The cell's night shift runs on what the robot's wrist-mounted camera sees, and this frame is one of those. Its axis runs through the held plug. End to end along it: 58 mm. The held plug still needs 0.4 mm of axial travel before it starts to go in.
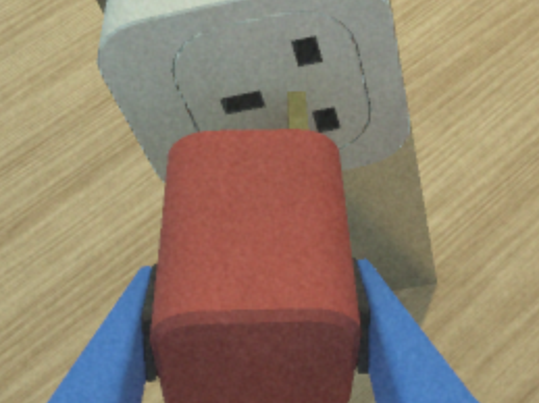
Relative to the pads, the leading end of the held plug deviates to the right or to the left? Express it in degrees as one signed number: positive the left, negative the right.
-1

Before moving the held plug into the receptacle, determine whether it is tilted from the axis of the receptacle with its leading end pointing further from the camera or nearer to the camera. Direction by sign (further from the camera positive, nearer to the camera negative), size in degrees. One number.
0
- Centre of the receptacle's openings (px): (275, 96)

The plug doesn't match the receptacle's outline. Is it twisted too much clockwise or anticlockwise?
clockwise

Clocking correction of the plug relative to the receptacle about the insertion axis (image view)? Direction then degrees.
CCW 14 deg

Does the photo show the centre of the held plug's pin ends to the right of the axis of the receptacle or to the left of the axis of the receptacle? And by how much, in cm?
Left, 0.5 cm

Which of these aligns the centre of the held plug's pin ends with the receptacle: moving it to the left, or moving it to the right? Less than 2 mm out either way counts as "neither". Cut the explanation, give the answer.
Right
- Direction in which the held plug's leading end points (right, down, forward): [-0.03, -0.69, 0.73]
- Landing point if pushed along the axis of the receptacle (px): (254, 132)

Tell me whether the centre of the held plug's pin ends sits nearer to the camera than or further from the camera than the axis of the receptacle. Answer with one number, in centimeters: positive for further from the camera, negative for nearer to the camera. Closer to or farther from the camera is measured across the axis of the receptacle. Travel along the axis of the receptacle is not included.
1.2
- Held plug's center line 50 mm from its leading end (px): (256, 335)
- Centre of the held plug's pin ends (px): (254, 134)
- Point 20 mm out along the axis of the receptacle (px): (280, 165)
